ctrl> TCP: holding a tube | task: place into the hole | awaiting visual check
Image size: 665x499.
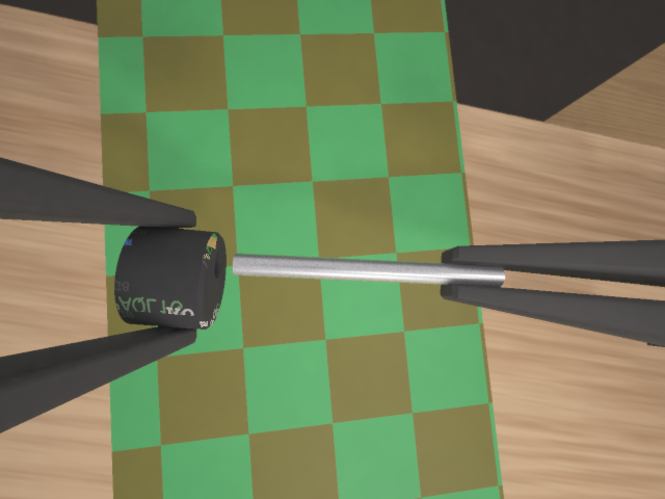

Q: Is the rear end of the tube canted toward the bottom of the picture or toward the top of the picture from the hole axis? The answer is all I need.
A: up

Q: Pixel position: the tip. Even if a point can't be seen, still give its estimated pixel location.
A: (234, 264)

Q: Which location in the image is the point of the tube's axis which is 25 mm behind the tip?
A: (301, 267)

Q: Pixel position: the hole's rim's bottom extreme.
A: (217, 275)

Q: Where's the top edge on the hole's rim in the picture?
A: (219, 252)

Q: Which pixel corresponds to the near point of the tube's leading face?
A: (232, 263)

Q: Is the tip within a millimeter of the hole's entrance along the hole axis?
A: no

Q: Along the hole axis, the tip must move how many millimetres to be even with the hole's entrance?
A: 5.5 mm

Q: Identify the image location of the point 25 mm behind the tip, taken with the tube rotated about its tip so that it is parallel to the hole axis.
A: (301, 270)

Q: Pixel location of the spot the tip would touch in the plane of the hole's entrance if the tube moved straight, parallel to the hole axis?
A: (219, 262)
